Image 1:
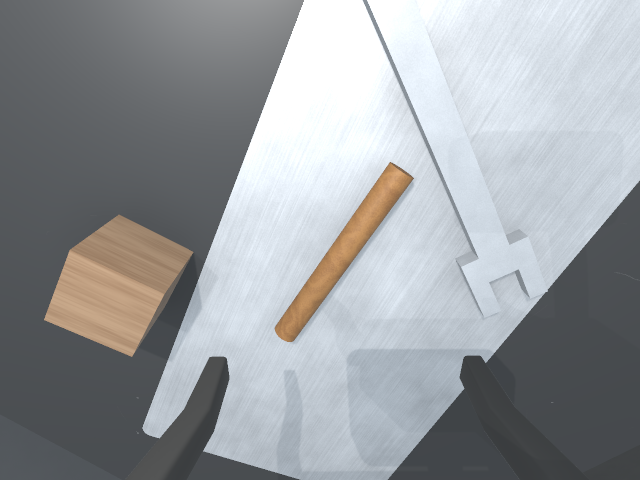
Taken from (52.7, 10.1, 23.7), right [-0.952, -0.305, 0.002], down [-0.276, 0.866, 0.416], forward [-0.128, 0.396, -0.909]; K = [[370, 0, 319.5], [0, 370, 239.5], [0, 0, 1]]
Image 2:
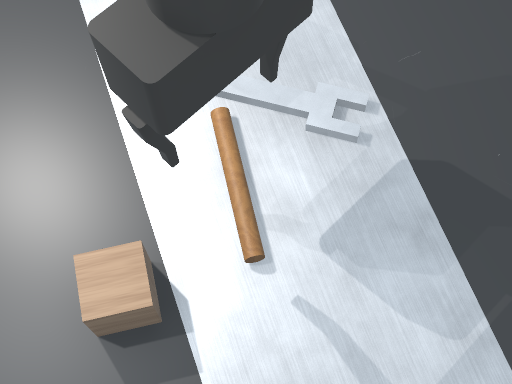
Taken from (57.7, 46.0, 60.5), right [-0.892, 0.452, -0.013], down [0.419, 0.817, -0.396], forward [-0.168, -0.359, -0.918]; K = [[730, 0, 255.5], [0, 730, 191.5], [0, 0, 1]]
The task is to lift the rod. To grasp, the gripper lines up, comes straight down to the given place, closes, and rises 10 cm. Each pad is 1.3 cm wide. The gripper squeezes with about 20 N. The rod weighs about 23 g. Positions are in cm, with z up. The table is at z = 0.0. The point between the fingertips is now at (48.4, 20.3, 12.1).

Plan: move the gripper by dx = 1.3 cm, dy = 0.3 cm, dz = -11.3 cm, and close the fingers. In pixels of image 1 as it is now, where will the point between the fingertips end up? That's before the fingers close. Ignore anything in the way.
(314, 245)

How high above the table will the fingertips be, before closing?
0.8 cm

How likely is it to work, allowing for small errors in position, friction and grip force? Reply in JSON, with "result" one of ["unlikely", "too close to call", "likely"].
{"result": "too close to call"}

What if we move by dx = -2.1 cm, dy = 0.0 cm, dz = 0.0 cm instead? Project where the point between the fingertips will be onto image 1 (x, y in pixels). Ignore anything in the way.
(392, 380)

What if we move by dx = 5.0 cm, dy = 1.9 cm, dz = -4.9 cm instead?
(237, 304)

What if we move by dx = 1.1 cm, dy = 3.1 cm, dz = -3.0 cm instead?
(299, 365)

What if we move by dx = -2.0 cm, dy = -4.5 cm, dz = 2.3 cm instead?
(458, 330)

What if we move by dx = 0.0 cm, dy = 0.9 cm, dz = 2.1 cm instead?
(340, 427)

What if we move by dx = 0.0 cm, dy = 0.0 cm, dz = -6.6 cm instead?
(337, 283)

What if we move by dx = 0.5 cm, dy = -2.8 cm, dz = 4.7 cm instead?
(373, 417)
